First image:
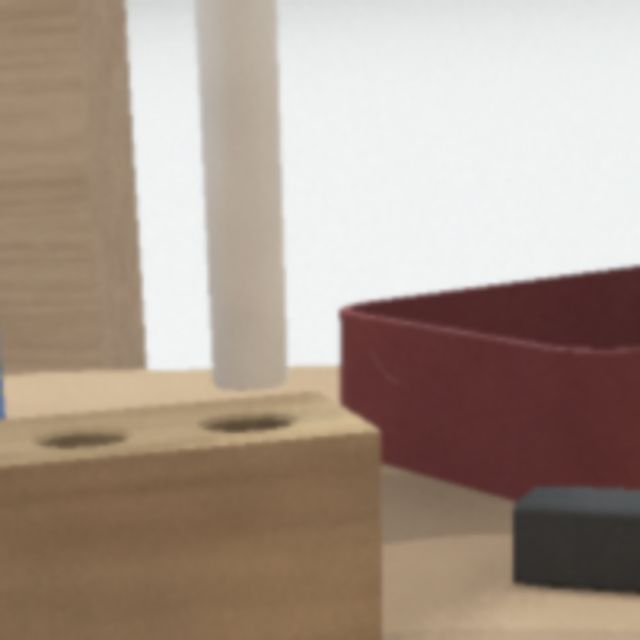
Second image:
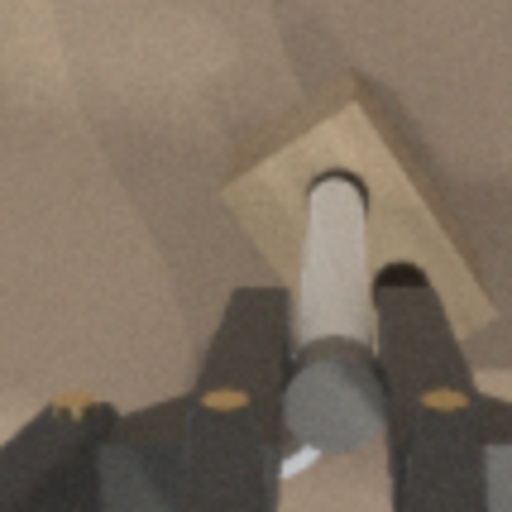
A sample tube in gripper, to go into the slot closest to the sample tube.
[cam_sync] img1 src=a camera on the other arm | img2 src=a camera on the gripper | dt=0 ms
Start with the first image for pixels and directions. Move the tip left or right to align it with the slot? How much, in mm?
left, 0.5 mm
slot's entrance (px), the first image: [248, 422]
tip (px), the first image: [250, 384]
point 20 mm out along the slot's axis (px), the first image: [241, 258]
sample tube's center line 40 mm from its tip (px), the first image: [237, 39]
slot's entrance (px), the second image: [338, 200]
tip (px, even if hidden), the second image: [334, 204]
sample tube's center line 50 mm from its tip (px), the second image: [334, 289]
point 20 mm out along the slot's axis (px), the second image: [338, 228]
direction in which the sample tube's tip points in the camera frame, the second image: [0.00, -0.34, 0.94]
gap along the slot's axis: 4.6 mm
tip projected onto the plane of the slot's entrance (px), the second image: [334, 198]
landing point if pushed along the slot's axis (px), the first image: [252, 421]
